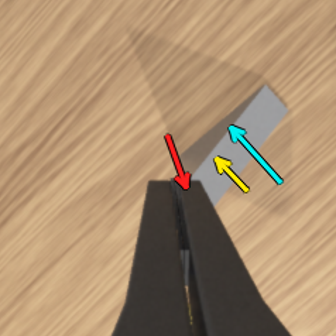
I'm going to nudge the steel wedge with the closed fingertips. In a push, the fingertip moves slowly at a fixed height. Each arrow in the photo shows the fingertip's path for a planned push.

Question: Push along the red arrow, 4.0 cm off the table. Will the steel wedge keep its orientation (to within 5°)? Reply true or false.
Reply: false
